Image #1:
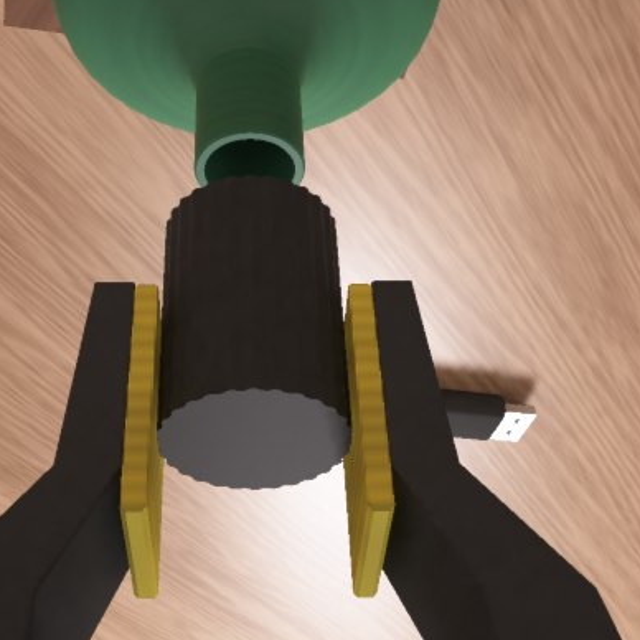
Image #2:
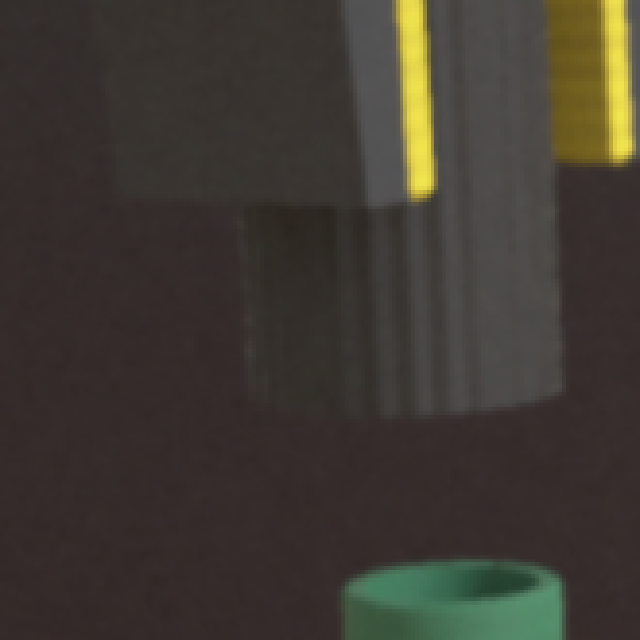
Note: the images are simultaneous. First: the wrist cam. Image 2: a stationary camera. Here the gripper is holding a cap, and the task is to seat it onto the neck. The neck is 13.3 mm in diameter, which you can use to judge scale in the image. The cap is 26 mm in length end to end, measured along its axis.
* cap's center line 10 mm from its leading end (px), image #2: (399,230)
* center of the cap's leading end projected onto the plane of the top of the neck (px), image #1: (249,155)
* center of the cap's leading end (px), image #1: (250,233)
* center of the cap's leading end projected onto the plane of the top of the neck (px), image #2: (417,580)
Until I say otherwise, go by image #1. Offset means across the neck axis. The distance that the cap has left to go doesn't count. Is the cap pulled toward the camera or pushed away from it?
pulled
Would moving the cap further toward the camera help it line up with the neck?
No
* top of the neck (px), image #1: (249,171)
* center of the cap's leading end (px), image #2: (407,391)
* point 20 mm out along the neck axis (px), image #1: (251,305)
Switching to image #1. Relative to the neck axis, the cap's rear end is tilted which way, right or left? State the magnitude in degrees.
0°
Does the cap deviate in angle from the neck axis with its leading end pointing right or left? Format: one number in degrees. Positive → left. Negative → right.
0
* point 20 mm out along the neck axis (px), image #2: (436,264)
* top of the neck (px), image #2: (452,584)
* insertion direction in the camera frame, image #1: [0.00, -0.75, 0.67]
